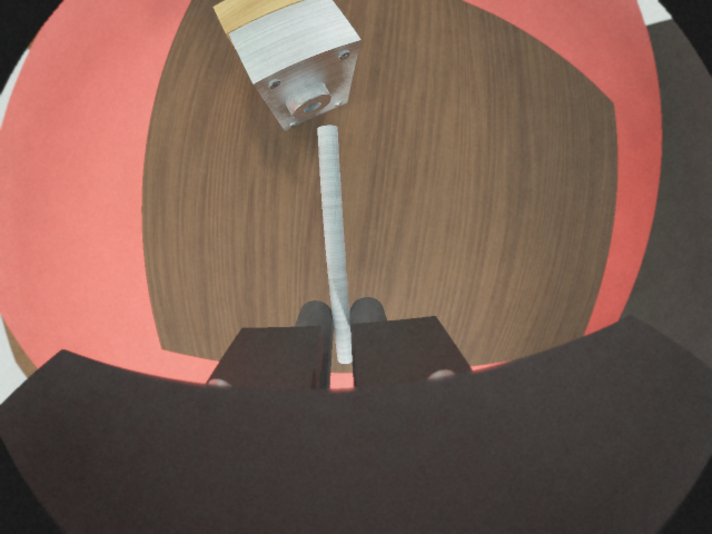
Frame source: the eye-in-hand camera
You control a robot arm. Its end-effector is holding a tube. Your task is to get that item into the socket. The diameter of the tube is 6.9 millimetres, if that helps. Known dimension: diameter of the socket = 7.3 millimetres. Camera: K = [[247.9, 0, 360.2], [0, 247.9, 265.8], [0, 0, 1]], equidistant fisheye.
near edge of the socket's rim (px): (310, 104)

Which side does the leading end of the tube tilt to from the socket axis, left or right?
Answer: right
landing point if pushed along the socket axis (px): (311, 98)
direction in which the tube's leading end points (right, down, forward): [-0.05, -0.96, -0.29]
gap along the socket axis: 12.9 mm
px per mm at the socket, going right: 2.6
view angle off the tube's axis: 74°
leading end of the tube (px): (327, 128)

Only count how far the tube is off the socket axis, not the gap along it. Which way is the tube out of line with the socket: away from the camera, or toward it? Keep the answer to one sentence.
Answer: It is out of line toward the camera.

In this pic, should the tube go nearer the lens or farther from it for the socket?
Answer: Farther
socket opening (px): (312, 107)
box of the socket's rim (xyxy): [303, 102, 320, 112]
